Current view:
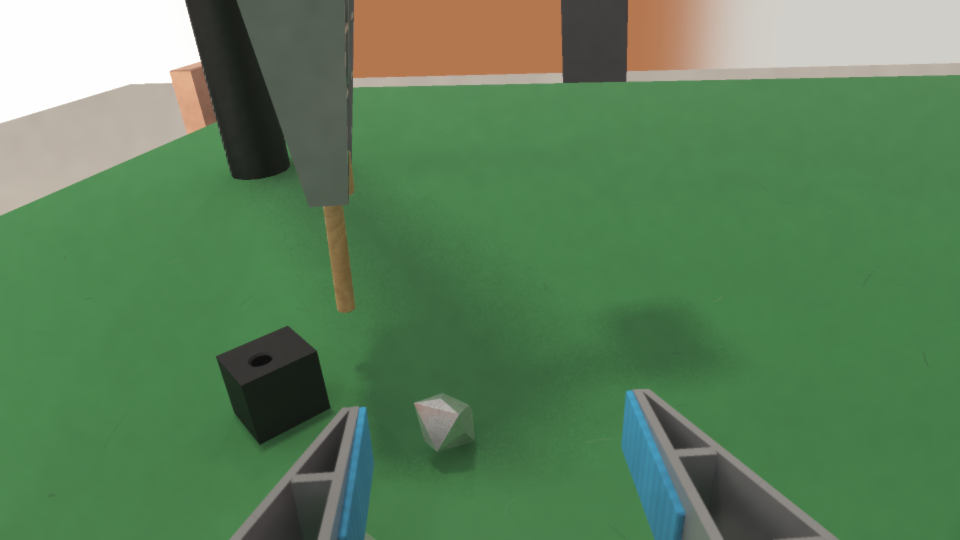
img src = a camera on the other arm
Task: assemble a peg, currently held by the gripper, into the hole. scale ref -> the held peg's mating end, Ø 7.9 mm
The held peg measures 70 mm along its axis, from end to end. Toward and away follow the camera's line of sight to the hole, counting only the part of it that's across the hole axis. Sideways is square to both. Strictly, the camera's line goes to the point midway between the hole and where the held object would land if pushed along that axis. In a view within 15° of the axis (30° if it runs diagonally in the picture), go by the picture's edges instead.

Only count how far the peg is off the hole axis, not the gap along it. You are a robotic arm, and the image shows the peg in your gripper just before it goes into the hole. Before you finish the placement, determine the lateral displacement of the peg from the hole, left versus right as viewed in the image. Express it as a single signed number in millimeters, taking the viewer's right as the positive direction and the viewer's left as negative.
+37.9 mm

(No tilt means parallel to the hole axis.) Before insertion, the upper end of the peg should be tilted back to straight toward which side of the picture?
Left

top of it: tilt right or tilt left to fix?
left

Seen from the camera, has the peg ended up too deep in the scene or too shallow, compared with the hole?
Too deep

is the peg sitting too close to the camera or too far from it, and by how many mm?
too far from the camera, 22.1 mm

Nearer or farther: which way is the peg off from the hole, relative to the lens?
Farther
